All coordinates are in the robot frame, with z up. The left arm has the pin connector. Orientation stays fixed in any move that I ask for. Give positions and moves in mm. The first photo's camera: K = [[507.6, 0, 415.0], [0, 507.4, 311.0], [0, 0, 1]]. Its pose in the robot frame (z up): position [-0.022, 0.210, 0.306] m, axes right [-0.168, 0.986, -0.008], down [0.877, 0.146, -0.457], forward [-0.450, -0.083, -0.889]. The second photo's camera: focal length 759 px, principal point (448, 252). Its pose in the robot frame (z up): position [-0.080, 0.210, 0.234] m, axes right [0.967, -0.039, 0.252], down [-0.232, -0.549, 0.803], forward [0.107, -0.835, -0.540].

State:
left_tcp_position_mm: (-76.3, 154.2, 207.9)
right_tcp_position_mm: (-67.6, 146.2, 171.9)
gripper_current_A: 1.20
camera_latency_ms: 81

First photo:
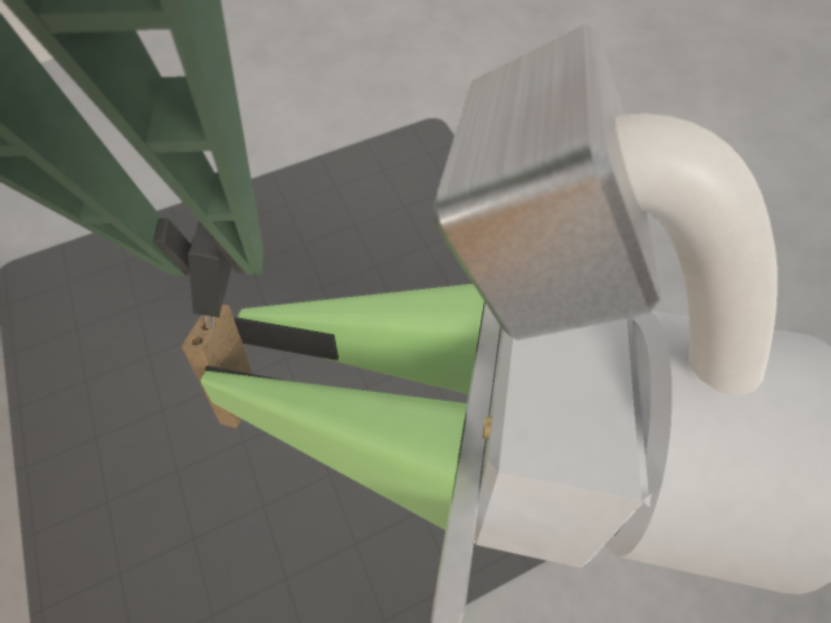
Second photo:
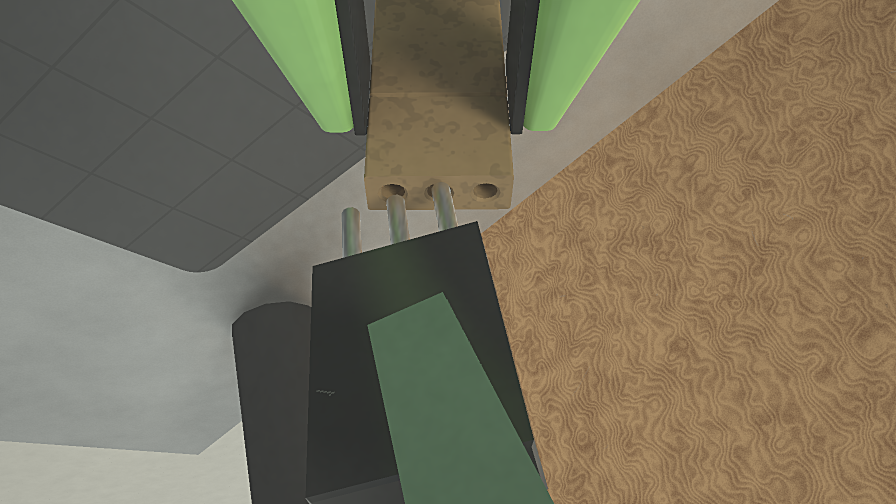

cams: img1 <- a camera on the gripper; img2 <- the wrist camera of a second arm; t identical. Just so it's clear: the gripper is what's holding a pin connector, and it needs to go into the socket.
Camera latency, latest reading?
81 ms
